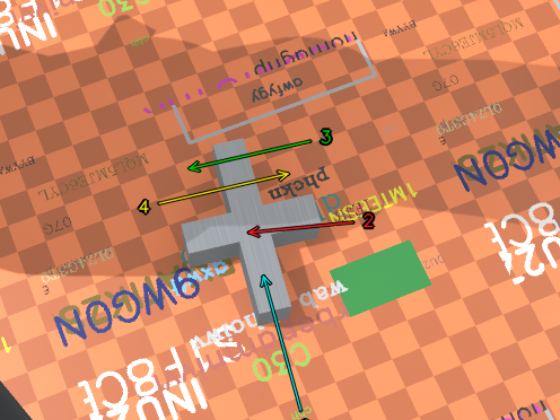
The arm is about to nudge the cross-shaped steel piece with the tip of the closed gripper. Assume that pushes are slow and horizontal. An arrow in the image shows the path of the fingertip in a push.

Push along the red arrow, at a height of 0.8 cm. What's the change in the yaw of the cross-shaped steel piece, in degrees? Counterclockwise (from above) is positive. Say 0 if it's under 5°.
0
